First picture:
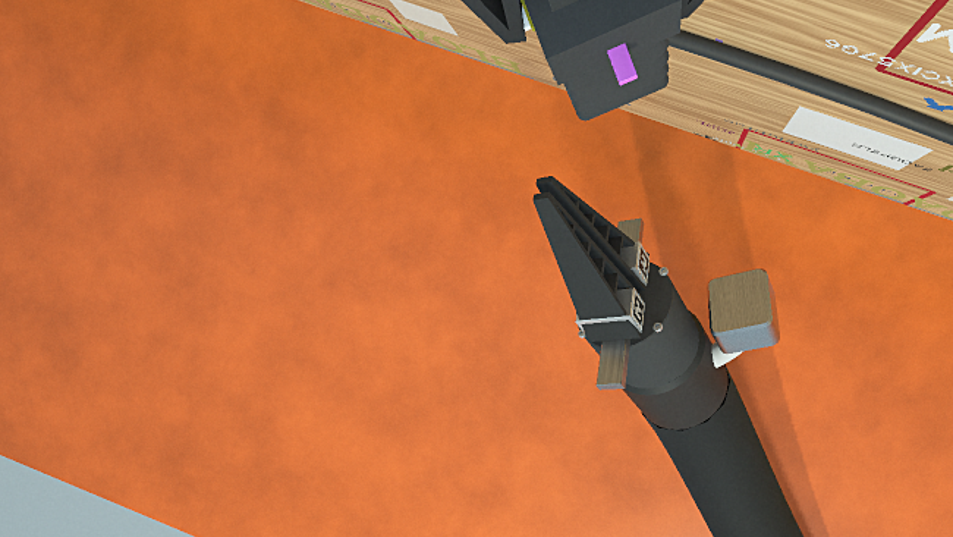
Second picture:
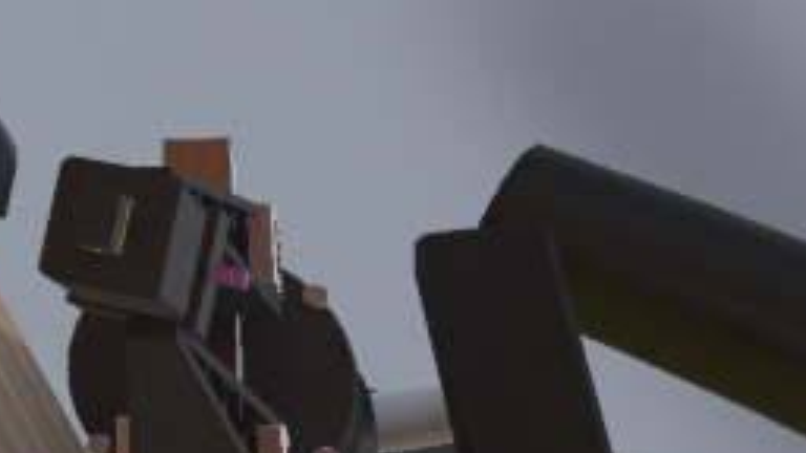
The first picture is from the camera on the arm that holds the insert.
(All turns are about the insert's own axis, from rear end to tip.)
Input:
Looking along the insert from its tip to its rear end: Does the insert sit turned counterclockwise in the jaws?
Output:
No
